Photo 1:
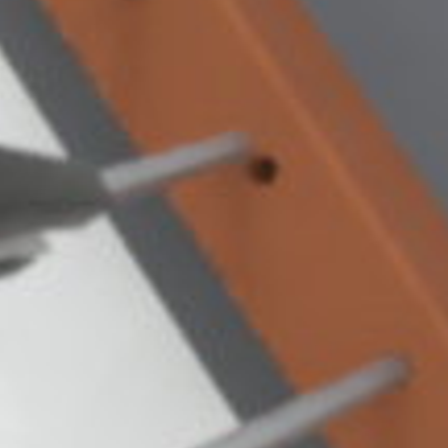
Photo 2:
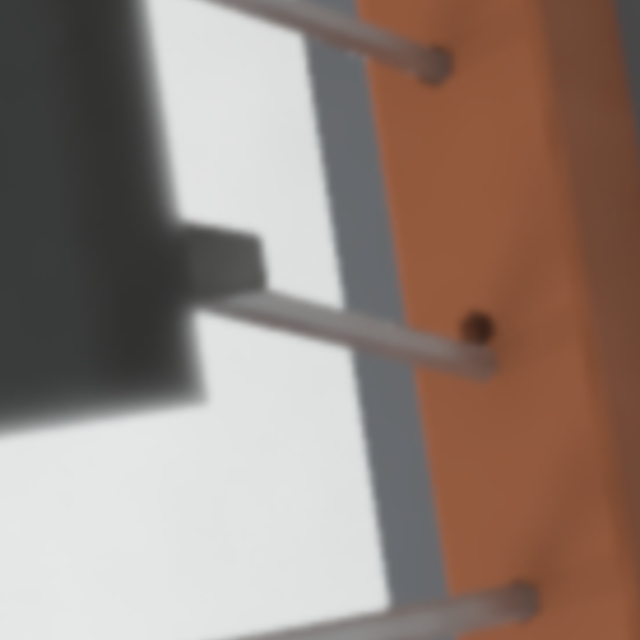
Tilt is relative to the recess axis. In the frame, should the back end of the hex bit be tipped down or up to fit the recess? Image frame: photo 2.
down

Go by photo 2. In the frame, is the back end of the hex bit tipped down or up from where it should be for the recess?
up

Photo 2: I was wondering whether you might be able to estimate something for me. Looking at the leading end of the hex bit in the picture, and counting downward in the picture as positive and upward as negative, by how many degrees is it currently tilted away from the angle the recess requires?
+4°

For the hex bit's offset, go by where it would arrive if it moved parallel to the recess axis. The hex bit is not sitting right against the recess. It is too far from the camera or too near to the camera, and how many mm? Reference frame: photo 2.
Too near to the camera, by 1 mm.

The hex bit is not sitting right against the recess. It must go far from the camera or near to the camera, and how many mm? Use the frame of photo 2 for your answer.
Far from the camera, by 1 mm.

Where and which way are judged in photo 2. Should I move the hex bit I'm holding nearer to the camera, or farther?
I should move it farther.

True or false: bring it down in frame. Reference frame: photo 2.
False

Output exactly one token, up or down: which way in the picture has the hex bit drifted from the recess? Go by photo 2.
down

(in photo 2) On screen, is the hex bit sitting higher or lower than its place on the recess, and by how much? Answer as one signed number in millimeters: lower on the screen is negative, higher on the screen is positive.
-4 mm
